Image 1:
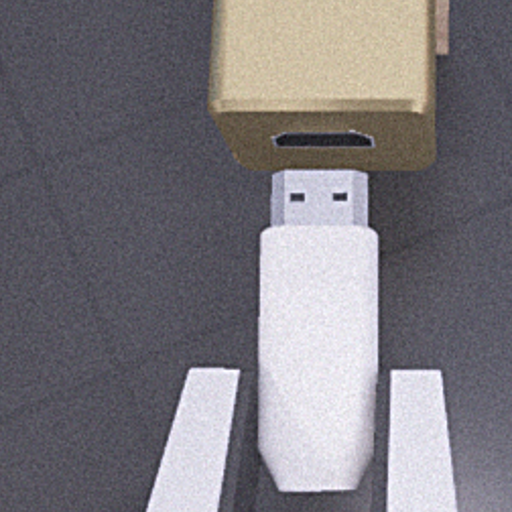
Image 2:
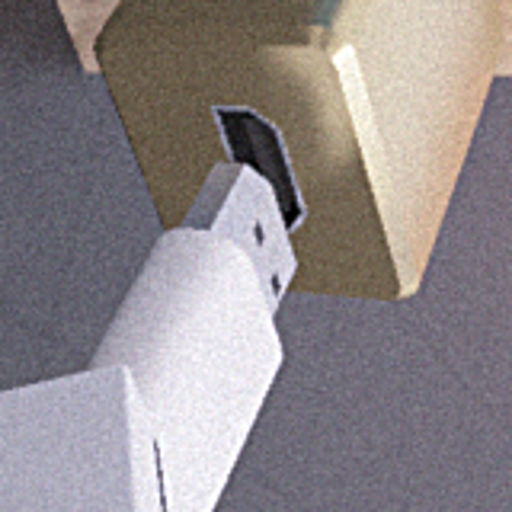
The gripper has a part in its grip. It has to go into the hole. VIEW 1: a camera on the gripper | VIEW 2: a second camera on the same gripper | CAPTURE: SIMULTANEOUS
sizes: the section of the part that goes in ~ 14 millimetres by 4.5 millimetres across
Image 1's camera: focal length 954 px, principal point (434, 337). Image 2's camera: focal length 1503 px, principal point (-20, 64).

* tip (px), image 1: (319, 174)
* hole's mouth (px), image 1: (322, 139)
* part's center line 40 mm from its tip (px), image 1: (318, 445)
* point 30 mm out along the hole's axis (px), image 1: (317, 333)
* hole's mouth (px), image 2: (263, 171)
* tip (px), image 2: (260, 220)
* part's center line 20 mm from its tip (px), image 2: (170, 398)
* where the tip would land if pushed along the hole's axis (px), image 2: (283, 172)
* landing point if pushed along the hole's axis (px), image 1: (321, 134)
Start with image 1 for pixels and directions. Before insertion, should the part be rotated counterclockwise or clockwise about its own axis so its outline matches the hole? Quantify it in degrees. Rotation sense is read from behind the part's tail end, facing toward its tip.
counterclockwise, 1.7°
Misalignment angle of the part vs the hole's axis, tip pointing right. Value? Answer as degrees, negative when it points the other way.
-1.3
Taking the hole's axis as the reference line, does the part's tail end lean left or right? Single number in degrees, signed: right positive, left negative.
1.3
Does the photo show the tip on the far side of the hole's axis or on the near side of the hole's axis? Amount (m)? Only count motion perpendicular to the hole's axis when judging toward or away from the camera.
near side, 0.0020 m
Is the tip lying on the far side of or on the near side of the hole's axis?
near side
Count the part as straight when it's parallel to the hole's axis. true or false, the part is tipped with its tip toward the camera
true
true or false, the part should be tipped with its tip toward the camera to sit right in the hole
false
